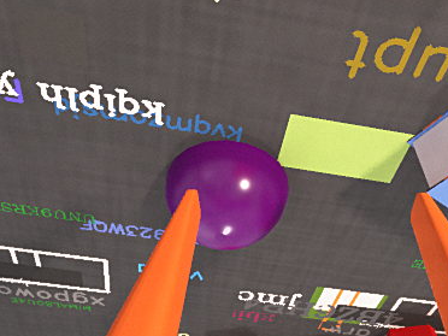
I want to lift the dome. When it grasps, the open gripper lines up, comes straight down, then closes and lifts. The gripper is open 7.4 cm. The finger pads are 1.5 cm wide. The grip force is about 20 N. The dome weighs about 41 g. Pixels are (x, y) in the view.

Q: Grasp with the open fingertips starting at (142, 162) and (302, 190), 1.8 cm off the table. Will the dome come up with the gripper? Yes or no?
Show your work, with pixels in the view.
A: Way in: clear.
The fingers overlap it by 1.0 cm from their tips.
They meet a corner or a slope.
That's too steep for friction to hold.
Answer: No
